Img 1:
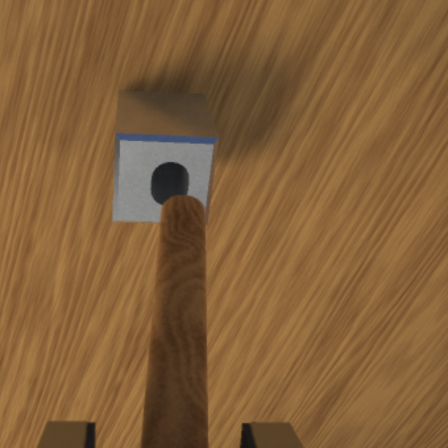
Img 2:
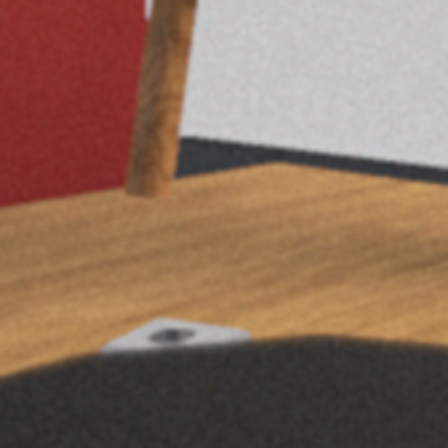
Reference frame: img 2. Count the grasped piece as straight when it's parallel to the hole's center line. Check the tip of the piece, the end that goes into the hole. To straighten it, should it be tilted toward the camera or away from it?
Away from it
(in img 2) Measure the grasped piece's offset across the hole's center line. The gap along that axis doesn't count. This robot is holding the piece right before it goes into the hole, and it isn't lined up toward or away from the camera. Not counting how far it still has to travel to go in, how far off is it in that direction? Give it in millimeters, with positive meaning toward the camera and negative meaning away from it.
+10.3 mm
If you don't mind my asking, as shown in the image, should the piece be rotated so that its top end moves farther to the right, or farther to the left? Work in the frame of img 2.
Its top end should move 8° farther to the left.
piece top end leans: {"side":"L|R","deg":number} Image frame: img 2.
{"side":"R","deg":8}
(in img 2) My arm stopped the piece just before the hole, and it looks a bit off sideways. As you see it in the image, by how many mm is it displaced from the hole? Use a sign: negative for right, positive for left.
+5.9 mm
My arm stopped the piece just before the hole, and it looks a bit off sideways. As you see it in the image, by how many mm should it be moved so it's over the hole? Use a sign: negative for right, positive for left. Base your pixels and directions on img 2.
-5.9 mm
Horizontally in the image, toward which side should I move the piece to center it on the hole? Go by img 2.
The right.
